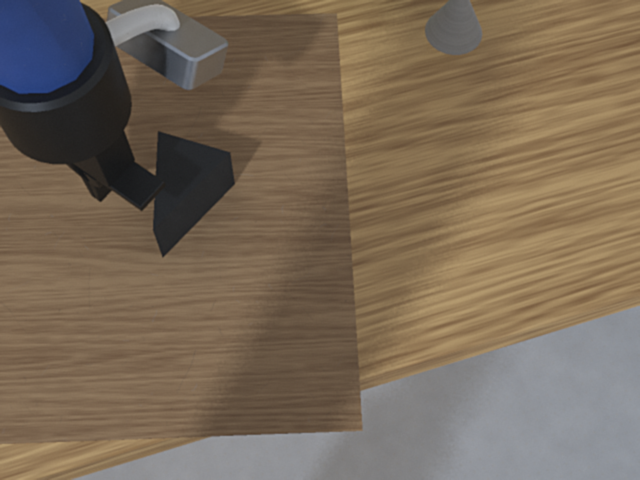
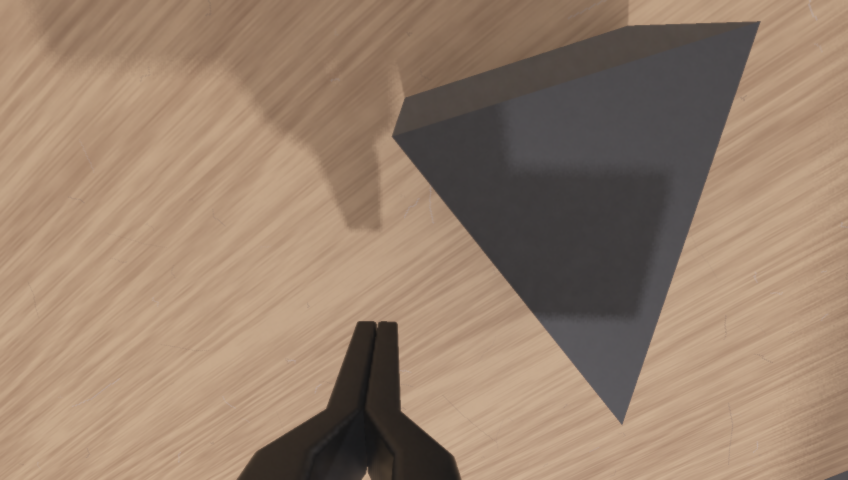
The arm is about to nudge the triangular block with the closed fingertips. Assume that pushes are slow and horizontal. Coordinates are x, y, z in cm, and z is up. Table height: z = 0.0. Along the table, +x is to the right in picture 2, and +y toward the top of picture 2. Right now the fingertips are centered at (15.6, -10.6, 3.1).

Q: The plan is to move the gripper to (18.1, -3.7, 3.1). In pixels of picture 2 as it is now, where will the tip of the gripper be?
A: (512, 10)

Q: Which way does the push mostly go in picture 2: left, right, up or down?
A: up

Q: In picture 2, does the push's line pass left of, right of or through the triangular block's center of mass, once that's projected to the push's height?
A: Left of it

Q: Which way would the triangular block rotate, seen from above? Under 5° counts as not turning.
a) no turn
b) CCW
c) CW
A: c

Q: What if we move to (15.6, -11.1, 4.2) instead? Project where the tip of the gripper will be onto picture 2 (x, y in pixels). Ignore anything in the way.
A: (374, 402)

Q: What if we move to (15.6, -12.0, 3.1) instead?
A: (380, 396)

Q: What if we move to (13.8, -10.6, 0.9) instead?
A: (320, 300)

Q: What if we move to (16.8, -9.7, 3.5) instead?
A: (431, 330)

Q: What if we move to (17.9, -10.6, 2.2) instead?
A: (476, 329)
